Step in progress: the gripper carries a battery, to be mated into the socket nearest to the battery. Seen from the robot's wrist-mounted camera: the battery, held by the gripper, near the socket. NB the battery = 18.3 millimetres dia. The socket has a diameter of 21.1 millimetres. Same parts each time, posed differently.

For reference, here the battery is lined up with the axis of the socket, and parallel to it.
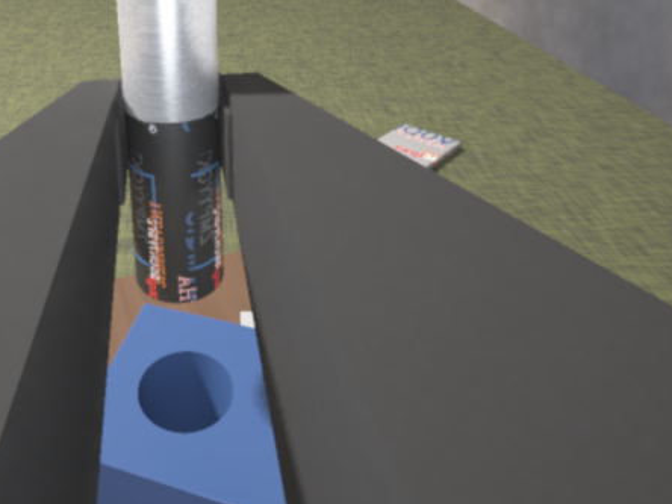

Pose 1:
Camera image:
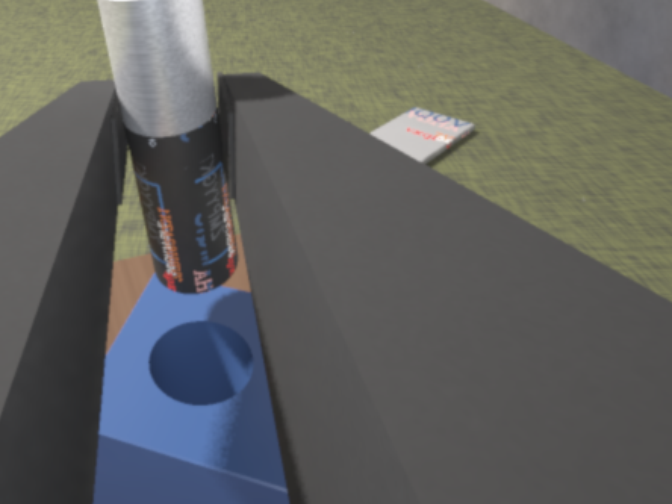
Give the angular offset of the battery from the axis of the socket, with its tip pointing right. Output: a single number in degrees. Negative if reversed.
5.9

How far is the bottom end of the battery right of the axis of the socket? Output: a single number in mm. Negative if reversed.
-0.2

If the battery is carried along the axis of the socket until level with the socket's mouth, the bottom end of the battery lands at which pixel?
[198, 315]

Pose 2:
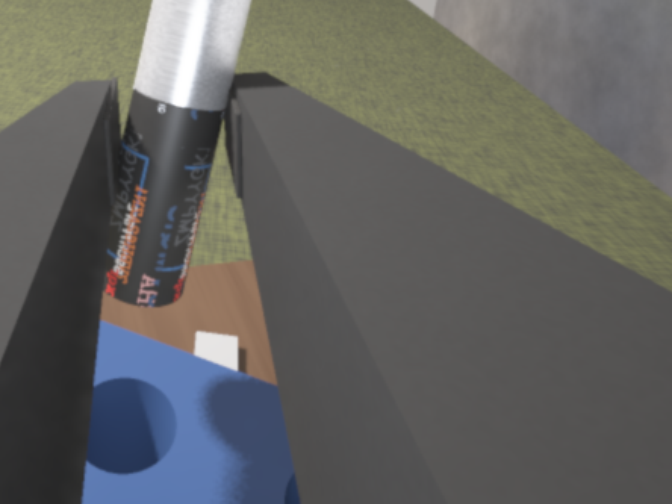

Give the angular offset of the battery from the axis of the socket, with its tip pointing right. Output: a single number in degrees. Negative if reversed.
-8.2

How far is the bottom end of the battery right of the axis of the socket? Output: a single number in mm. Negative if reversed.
0.6

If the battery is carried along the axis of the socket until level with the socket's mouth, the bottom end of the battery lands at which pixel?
[129, 395]

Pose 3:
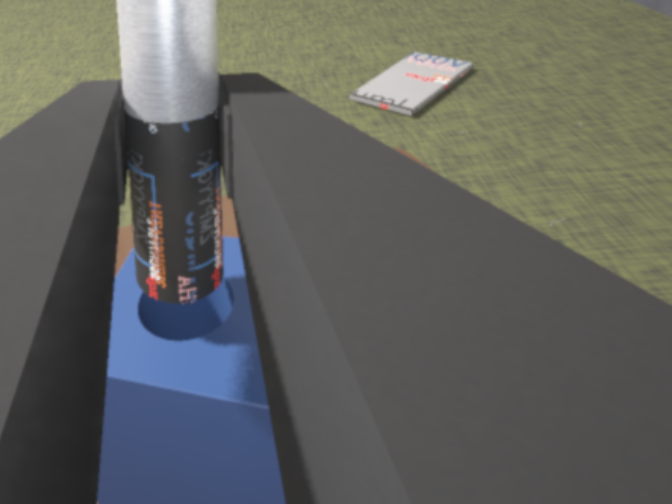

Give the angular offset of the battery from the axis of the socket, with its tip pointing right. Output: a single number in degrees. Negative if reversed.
-6.3

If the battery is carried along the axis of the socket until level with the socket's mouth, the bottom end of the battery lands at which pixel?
[186, 310]

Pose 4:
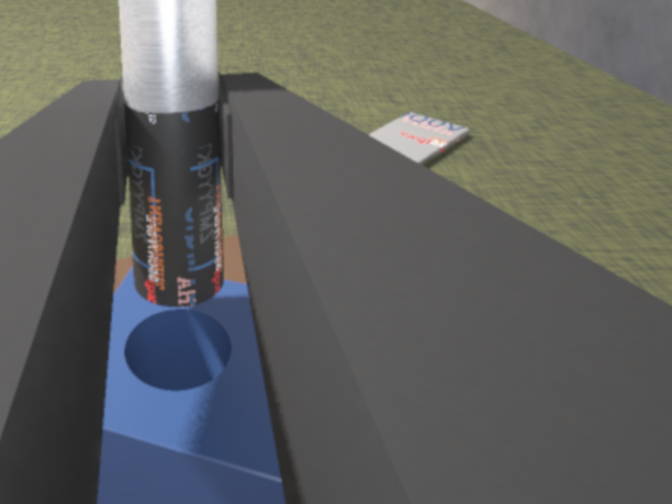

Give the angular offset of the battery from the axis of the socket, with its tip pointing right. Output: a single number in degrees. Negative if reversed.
-0.3

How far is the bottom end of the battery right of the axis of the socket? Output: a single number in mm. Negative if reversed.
0.9

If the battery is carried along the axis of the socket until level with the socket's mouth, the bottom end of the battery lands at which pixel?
[181, 325]

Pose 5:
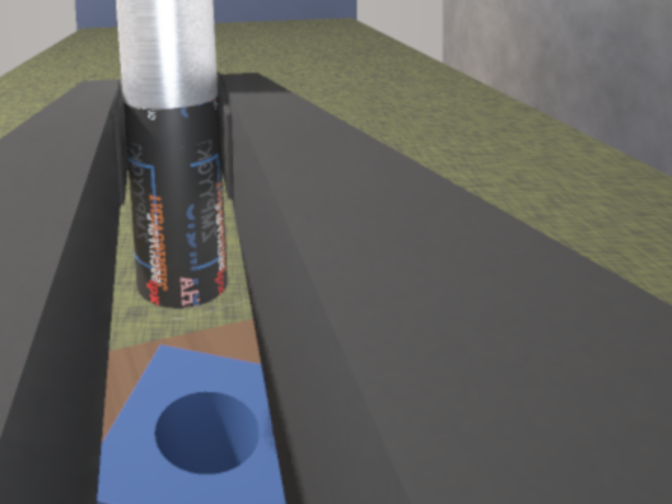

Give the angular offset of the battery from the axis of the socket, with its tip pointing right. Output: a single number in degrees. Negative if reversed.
0.9

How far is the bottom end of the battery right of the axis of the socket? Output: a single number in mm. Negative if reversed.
-3.5

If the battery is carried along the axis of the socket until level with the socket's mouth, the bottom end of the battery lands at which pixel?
[189, 423]

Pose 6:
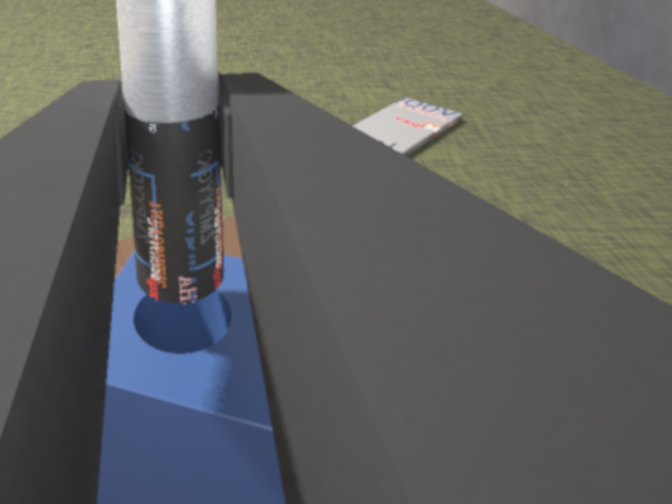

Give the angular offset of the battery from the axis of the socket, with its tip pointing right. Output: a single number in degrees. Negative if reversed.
0.2

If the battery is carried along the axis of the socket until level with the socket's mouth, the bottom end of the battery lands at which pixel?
[182, 319]

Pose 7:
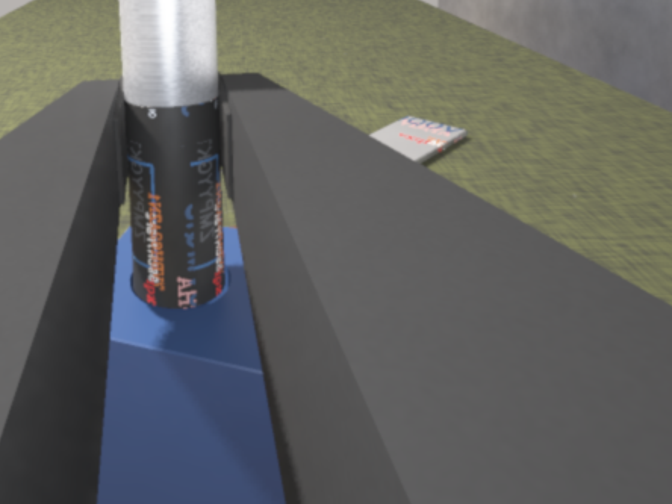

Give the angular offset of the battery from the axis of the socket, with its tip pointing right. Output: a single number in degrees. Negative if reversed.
-0.1

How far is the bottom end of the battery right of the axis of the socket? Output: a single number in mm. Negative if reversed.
-0.3

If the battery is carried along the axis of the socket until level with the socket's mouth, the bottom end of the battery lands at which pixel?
[179, 293]
